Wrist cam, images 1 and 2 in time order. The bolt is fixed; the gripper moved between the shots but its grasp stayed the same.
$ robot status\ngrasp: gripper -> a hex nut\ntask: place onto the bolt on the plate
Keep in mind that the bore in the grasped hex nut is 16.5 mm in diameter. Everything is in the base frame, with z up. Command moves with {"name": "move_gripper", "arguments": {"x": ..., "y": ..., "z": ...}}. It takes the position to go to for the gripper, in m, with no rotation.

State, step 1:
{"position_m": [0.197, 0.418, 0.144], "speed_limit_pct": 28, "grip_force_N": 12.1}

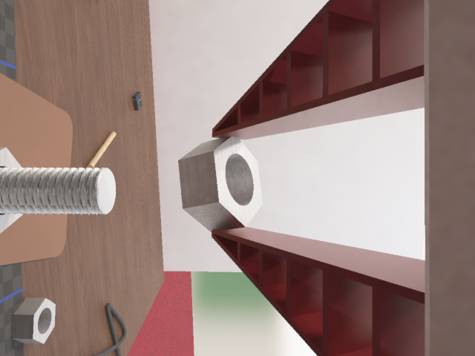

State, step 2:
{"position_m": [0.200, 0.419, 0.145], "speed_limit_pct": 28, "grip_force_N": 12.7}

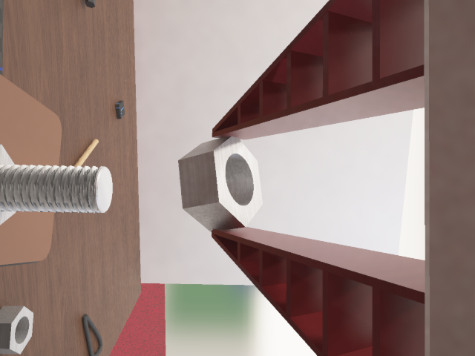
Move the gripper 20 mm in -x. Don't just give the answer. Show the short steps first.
Now at [0.200, 0.419, 0.145]
Move by [-0.020, 0.000, 0.000]
x: 0.200 - 0.020 = 0.180
y: 0.419 + 0.000 = 0.419
z: 0.145 + 0.000 = 0.145
Answer: {"name": "move_gripper", "arguments": {"x": 0.180, "y": 0.419, "z": 0.145}}

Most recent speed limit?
28%

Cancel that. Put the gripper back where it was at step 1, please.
{"name": "move_gripper", "arguments": {"x": 0.197, "y": 0.418, "z": 0.144}}
